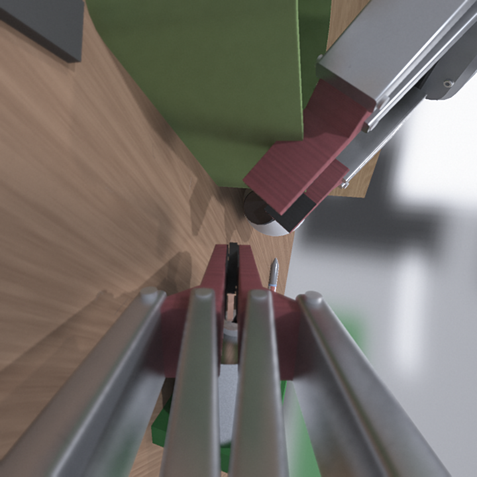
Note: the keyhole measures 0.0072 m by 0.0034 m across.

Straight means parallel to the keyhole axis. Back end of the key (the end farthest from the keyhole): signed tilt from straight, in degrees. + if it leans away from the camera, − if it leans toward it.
-4.3°
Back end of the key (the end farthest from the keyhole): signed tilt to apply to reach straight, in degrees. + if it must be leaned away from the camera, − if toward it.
4.3°
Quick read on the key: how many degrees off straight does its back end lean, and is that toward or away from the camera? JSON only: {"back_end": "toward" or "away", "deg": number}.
{"back_end": "toward", "deg": 4.3}
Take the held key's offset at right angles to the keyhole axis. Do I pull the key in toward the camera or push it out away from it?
Push it out away from the camera, 2.7 mm.
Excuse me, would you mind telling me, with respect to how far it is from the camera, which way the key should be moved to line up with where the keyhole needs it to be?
Farther from the camera
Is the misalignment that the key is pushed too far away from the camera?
No
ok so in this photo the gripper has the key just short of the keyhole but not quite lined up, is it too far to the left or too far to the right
too far to the left
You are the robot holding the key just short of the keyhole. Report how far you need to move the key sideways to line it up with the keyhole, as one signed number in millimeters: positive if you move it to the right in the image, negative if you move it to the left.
+3.3 mm
